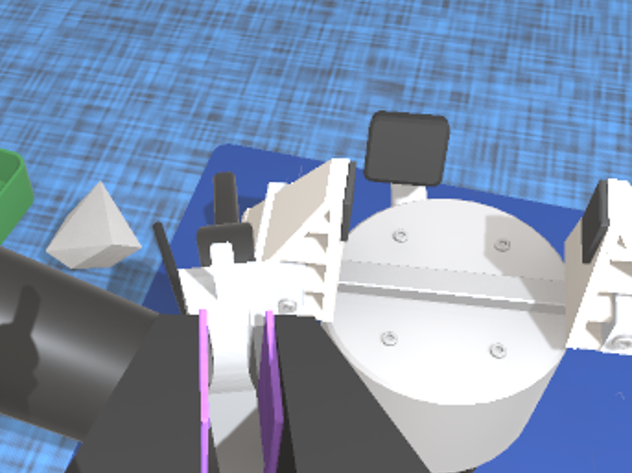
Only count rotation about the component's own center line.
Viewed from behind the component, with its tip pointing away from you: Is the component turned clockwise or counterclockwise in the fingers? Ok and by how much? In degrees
8.0° counterclockwise
